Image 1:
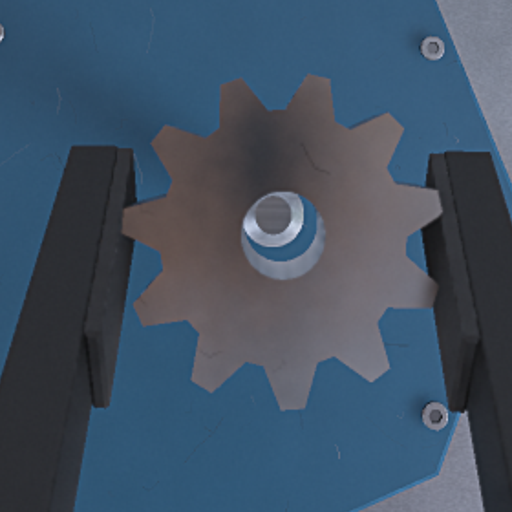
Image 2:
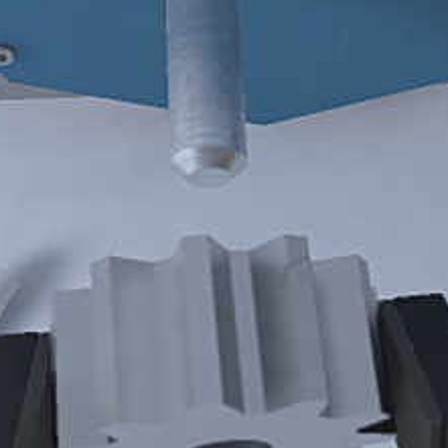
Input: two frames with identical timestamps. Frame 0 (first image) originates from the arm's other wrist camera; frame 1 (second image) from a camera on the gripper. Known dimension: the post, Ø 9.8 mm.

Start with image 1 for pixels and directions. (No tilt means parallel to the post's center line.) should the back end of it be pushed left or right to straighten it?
right

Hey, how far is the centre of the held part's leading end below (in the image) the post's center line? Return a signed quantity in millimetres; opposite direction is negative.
0

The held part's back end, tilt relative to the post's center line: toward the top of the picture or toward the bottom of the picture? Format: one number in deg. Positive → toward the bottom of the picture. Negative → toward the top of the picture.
1

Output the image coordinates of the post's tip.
[273, 215]

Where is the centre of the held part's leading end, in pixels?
[280, 223]

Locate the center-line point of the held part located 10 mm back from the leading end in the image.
[282, 229]

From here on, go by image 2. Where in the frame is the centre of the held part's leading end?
[214, 302]

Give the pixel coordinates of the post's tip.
[209, 178]

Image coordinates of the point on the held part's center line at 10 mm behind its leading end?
[221, 382]

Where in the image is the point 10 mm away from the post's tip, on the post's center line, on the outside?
[212, 251]

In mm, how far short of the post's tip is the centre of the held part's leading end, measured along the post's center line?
17 mm

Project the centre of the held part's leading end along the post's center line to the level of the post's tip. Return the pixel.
[209, 178]

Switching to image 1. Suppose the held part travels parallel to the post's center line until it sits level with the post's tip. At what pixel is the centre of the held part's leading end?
[273, 215]

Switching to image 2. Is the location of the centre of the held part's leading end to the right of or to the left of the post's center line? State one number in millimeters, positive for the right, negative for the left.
0
